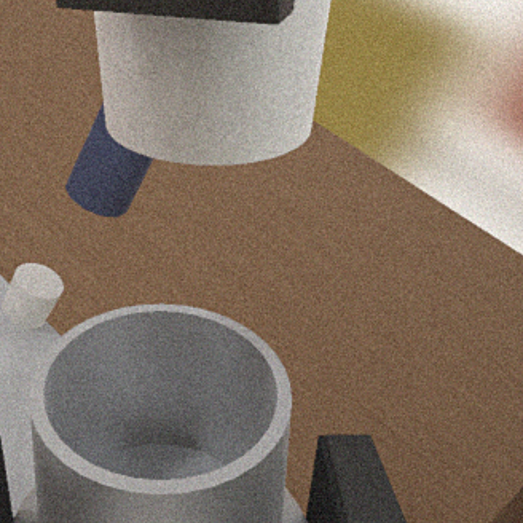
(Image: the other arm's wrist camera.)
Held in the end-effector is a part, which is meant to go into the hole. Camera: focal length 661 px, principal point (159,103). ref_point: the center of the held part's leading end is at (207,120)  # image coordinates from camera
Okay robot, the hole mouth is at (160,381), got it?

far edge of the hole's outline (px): (164,311)
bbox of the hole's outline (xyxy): [43, 311, 277, 479]
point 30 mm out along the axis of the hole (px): (161,164)
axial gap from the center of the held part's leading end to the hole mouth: 29.7 mm
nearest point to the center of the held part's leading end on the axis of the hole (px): (161,166)
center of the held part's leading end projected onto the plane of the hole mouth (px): (202,307)
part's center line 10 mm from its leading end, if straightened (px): (209,48)

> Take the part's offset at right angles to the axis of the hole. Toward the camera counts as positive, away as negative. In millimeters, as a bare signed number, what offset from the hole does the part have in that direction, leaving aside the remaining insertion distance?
-15.9

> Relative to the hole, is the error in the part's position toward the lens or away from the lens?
Away from the lens

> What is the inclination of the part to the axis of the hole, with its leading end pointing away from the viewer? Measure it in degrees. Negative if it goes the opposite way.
2.8

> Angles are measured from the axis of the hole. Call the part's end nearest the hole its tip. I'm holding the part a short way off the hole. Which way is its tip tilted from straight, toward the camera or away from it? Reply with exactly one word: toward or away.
away
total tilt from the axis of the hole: 2.9°
